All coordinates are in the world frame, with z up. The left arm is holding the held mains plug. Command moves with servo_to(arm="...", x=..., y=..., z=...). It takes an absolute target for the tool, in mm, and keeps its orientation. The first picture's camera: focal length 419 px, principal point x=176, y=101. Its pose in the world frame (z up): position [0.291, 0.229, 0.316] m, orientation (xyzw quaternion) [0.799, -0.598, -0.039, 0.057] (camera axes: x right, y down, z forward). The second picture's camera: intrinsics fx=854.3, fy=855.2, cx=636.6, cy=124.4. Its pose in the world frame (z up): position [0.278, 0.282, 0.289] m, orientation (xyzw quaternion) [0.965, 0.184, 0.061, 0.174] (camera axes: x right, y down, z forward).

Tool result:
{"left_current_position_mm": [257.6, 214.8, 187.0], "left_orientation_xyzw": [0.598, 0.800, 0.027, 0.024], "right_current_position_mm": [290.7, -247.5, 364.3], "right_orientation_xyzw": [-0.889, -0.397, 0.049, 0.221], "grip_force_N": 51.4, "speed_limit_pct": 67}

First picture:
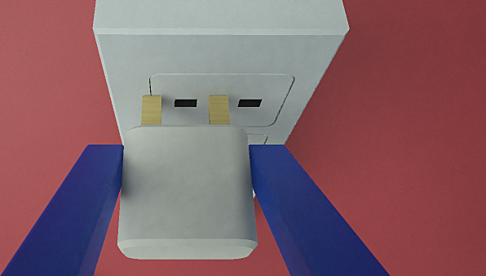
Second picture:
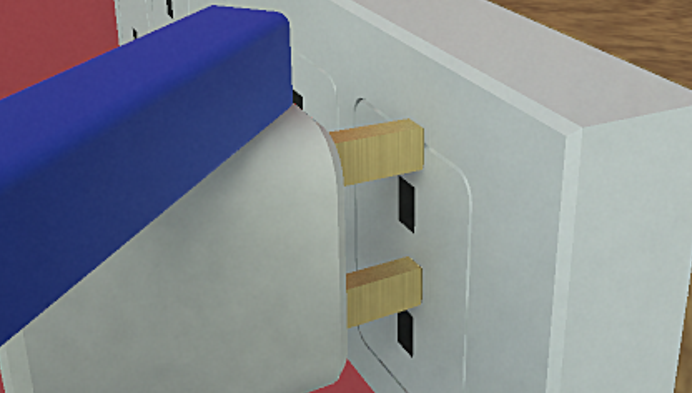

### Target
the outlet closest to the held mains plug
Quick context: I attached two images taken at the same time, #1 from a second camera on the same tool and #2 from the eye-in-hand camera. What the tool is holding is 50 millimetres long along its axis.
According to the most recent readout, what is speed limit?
67%
